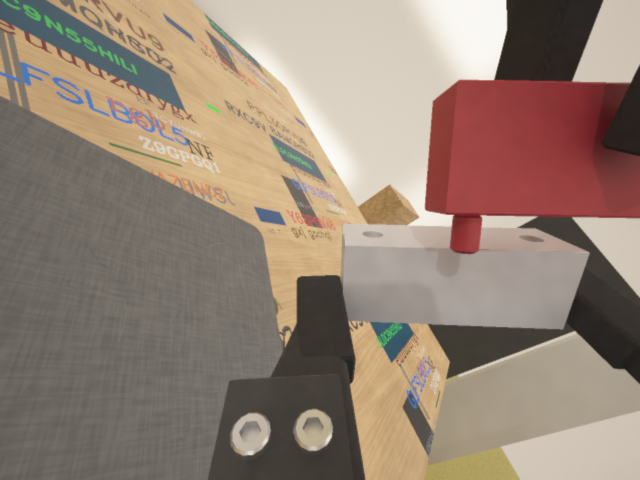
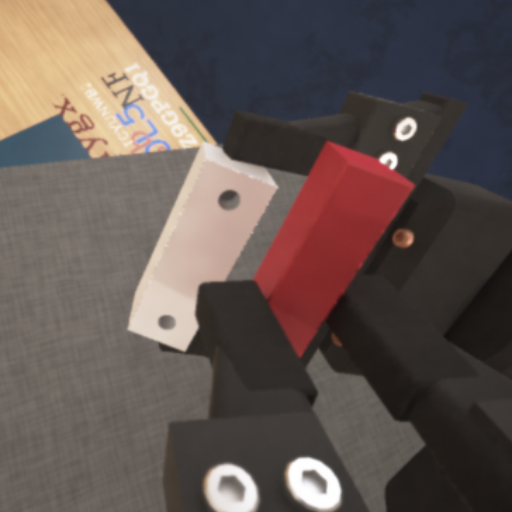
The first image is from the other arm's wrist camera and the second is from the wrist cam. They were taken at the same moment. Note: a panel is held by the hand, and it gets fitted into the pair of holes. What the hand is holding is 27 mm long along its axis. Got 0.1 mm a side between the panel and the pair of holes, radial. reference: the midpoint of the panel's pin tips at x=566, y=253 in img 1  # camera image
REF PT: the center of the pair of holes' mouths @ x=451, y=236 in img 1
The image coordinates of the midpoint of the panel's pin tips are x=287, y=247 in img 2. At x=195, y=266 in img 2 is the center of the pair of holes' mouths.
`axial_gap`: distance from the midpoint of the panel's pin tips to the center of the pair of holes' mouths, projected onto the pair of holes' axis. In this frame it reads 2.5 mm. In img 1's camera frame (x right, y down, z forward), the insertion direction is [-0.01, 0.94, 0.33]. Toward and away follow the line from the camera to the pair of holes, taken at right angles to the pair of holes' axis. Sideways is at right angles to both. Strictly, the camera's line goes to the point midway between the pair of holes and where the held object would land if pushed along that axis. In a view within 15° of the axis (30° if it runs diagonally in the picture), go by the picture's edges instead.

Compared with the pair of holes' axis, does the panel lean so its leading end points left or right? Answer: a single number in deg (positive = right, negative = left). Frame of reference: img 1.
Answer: 5
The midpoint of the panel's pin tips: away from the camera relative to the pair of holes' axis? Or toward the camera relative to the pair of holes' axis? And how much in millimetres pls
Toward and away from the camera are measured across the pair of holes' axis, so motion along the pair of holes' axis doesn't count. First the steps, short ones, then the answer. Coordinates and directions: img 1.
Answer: Img 1: leading end at x=566, y=253, pair of holes at x=451, y=236
Img 2: leading end at x=287, y=247, pair of holes at x=195, y=266
Let g be the gap along the axis, d the offset away from img 1's camera, and s the offset to the right in img 1
s ≈ 20.3 mm
In img 1 it looks -0.3 mm out along the axis: 0.96 g + 0.28 d - 0.04 s = -0.3
In img 2 it looks -3.8 mm out along the axis: 0.48 g - 0.73 d - 0.48 s = -3.8
Solving: g = 2.4 mm, d = -6.5 mm
Final answer: 6.5 mm toward
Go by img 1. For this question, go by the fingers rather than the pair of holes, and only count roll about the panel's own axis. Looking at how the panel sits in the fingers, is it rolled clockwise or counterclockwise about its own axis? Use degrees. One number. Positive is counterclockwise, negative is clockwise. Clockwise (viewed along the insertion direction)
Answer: -18
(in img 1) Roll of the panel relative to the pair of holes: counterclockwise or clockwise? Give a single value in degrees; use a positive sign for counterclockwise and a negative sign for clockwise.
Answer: 3
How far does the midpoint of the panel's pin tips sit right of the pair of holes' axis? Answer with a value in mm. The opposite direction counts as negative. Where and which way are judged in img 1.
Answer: 20.3
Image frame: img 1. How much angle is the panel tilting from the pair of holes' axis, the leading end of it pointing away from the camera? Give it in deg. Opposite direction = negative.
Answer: -8
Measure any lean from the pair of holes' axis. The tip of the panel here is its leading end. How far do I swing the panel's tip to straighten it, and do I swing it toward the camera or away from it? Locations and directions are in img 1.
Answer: 8°, away from the camera
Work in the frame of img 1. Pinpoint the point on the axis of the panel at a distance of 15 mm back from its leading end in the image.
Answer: x=580, y=168
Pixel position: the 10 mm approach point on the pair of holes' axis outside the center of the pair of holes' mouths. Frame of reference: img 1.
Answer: x=458, y=194
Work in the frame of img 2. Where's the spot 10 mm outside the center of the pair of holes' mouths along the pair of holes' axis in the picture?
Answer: x=196, y=288
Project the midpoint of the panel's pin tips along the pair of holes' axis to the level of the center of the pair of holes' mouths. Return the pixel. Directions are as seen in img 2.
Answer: x=284, y=243
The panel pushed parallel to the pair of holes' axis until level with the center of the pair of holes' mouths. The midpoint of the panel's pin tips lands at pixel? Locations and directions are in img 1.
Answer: x=562, y=266
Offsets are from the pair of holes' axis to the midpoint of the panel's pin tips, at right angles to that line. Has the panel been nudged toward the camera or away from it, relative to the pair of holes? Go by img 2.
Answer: Toward it
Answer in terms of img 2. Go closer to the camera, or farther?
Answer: Farther.
